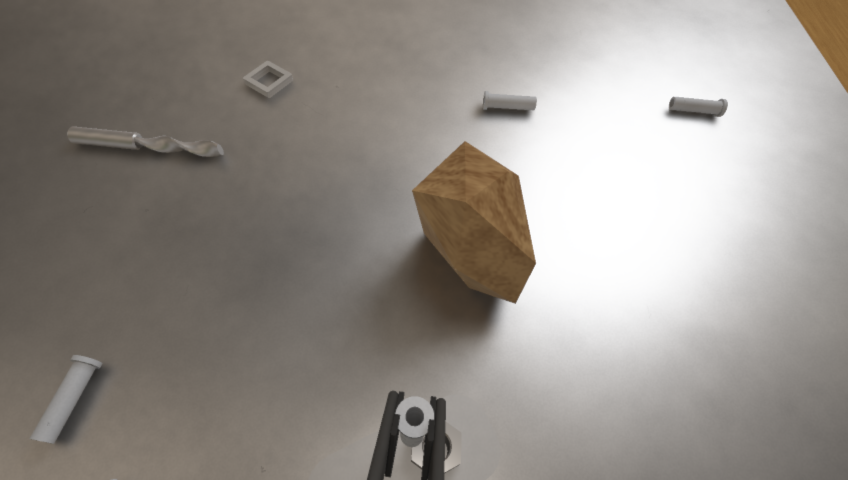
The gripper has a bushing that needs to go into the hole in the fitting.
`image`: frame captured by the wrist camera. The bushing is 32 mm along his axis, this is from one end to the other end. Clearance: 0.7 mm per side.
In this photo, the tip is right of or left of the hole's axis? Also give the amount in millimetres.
9.0 mm left
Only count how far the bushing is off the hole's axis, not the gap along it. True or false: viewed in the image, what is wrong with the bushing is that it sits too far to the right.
False
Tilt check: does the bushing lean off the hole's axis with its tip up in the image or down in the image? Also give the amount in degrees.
0°
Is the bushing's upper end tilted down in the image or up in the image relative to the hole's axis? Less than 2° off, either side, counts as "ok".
ok
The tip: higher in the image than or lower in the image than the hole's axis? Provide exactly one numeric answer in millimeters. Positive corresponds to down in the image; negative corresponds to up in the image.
-2.6
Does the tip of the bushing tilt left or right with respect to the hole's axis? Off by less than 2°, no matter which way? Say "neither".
neither
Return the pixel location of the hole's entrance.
[436, 445]
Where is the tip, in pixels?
[412, 434]
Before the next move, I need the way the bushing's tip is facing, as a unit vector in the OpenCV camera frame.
[-0.05, 0.52, 0.85]
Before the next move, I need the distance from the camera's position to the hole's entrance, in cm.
17.7 cm
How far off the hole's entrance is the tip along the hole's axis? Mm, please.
Hard to tell when looking along the axis: about 0 to 19 mm. A side view would help.
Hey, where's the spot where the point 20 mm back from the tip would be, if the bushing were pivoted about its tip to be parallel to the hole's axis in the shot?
[413, 423]
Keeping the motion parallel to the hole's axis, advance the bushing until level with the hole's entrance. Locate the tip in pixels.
[411, 437]
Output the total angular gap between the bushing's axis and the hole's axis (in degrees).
0
